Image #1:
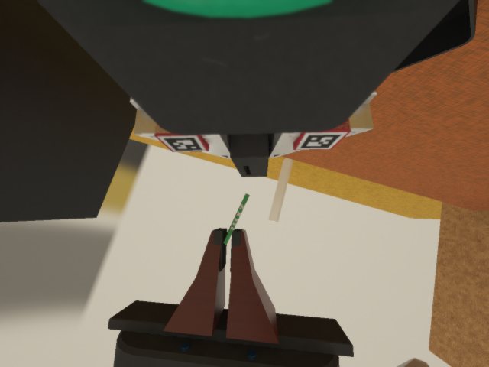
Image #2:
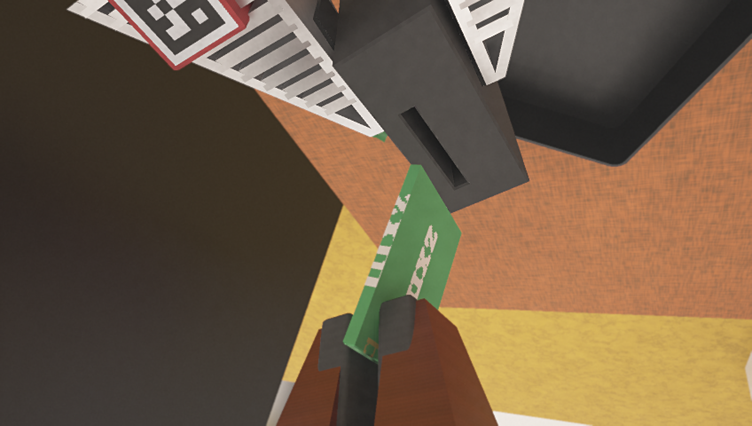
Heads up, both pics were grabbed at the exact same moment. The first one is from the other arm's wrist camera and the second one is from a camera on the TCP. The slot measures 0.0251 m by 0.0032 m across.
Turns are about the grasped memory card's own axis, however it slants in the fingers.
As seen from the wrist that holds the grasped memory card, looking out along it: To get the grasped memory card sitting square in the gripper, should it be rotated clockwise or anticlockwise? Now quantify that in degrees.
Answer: Anticlockwise, 8.6 degrees
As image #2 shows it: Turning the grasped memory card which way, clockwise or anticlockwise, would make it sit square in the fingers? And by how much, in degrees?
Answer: Anticlockwise, 8.6 degrees
